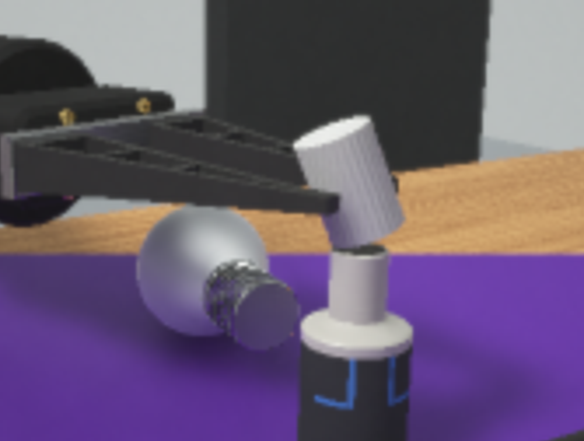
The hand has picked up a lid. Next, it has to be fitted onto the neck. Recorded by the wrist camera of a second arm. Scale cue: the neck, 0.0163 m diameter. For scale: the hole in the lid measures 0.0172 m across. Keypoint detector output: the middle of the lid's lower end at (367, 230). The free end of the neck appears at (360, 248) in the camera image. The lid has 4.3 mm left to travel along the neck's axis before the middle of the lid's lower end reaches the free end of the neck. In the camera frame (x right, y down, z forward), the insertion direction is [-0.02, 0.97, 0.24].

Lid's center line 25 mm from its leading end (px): (337, 148)
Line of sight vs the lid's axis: 72°
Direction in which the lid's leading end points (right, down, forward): [0.35, 0.90, 0.25]
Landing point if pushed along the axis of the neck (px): (367, 245)
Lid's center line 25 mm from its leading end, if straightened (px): (372, 142)
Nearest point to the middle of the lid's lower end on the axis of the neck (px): (360, 233)

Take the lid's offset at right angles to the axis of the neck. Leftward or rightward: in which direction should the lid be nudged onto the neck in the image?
Leftward

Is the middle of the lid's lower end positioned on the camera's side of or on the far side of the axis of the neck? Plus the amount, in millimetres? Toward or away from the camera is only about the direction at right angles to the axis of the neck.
Unclear from this view: somewhere between 4 mm to the camera's side and 11 mm to the far side. I'd look again from closer, or from another side.

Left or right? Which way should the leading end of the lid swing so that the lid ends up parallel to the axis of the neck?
Left
